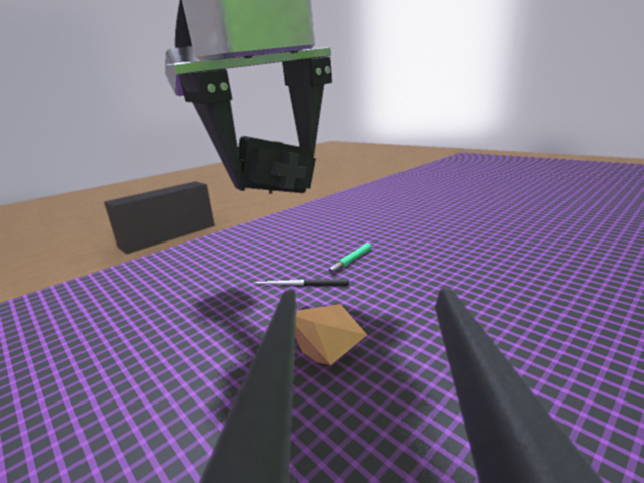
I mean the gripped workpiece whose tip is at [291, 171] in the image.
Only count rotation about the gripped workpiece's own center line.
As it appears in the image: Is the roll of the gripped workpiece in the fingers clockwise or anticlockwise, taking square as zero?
clockwise
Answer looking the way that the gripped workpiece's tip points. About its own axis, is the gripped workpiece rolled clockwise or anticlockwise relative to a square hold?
anticlockwise
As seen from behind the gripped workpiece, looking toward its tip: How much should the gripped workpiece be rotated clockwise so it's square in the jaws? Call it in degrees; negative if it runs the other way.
21
